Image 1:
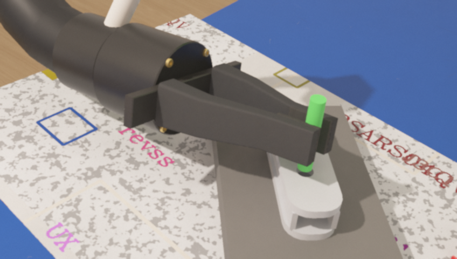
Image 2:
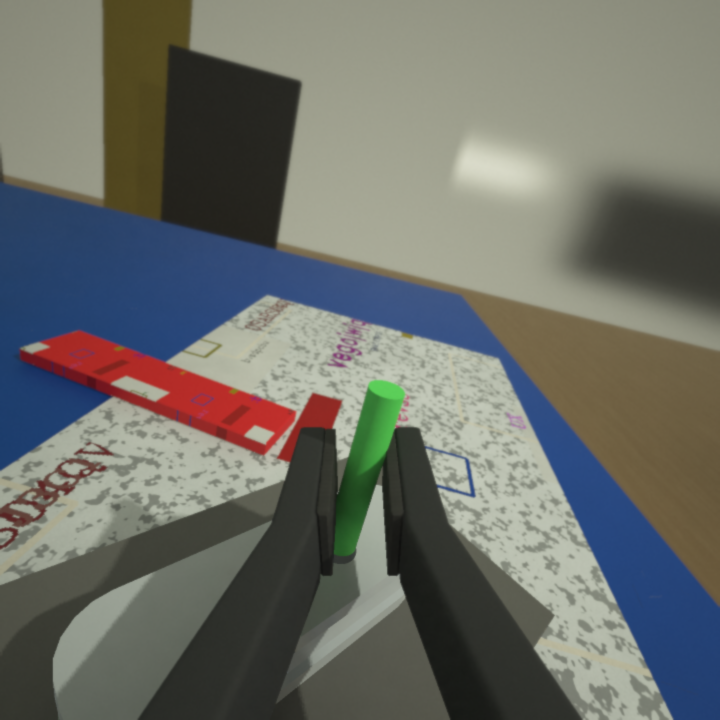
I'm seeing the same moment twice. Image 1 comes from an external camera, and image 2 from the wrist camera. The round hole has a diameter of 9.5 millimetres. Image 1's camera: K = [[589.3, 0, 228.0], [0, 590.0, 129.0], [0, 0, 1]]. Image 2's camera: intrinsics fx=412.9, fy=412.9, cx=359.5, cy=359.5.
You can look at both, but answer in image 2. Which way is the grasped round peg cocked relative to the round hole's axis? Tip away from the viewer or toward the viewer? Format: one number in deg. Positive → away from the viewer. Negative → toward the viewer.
0
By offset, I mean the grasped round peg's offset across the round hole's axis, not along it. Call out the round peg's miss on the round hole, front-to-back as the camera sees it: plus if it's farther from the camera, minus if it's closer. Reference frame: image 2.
-0.6 mm
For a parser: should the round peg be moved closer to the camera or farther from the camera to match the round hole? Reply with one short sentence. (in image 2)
It should be moved farther from the camera.
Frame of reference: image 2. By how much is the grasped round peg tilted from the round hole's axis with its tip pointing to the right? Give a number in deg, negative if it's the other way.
0
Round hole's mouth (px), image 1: (305,171)
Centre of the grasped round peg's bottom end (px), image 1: (304,167)
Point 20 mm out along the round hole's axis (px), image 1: (310,142)
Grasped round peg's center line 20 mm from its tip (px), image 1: (310,138)
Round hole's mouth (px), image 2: (338,548)
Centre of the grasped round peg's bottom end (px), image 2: (340,542)
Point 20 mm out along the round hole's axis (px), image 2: (356,488)
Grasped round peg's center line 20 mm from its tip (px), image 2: (359,481)
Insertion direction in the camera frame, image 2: [-0.23, 0.89, 0.39]
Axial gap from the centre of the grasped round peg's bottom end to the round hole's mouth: 2.7 mm
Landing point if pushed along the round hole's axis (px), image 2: (338,550)
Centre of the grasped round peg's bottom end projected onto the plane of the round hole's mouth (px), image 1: (304,170)
